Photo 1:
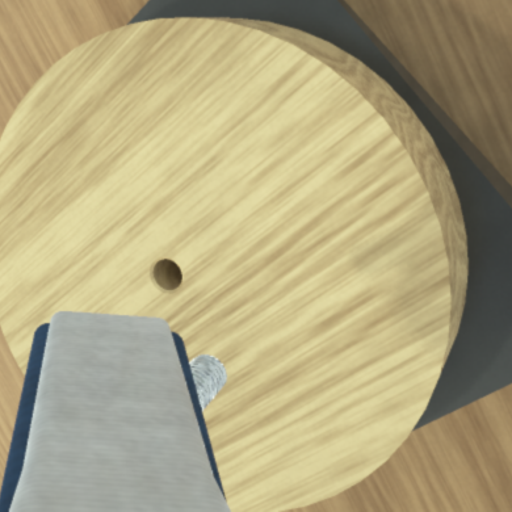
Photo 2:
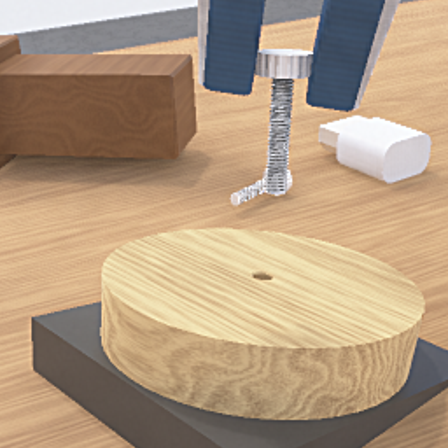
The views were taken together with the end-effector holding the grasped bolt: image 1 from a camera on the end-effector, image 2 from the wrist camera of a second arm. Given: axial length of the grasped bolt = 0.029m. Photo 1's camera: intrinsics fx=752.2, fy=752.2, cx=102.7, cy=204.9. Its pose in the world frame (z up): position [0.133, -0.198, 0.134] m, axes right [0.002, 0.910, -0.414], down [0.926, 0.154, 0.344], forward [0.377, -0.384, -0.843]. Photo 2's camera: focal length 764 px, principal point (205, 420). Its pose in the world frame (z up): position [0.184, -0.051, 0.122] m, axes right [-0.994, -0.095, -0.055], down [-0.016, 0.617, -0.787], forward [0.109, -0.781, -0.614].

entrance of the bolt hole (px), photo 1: (166, 275)
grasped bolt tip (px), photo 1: (209, 371)
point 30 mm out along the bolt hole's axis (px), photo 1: (65, 336)
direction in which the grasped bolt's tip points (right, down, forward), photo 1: [0.52, -0.26, 0.81]
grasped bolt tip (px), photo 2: (275, 192)
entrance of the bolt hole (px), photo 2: (262, 275)
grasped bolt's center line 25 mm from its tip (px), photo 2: (283, 71)
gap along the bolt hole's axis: 27 mm
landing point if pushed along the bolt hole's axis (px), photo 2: (260, 303)
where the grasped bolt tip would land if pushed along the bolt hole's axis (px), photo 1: (281, 305)
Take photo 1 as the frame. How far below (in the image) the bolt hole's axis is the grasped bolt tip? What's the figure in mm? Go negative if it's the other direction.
1
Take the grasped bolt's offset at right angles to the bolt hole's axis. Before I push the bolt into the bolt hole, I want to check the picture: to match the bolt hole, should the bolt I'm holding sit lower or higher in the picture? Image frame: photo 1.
higher
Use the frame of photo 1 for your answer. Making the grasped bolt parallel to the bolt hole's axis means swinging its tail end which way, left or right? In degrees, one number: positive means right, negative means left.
-0.8
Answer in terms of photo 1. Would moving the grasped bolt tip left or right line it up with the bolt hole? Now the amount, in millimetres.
left, 20 mm
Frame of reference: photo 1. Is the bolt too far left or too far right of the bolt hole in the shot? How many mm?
Right, 20 mm
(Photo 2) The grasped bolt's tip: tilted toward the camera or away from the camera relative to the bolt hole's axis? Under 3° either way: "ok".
ok
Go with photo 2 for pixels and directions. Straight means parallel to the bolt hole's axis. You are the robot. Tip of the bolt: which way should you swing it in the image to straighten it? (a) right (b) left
b
